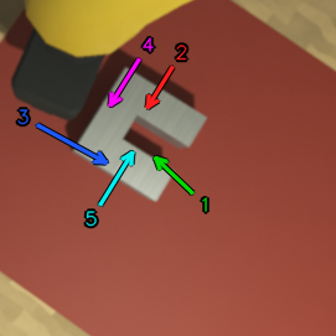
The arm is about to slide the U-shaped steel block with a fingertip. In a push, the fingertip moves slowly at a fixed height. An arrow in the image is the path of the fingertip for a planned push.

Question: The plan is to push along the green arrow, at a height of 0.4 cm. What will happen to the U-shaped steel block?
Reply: It slides along with almost no turn.
